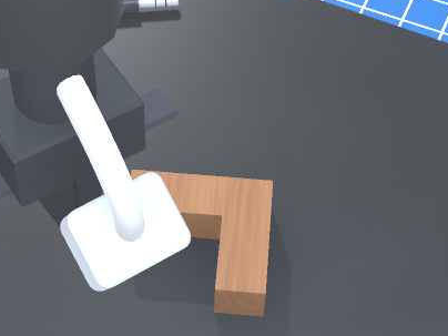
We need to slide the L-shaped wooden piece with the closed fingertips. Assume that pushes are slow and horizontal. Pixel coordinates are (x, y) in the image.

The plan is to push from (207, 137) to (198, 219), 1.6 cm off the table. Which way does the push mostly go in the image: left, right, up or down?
down

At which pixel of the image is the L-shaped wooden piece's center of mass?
(215, 227)

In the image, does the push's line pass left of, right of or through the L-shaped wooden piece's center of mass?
Left of it

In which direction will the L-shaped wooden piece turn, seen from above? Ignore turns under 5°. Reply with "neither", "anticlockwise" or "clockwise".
anticlockwise
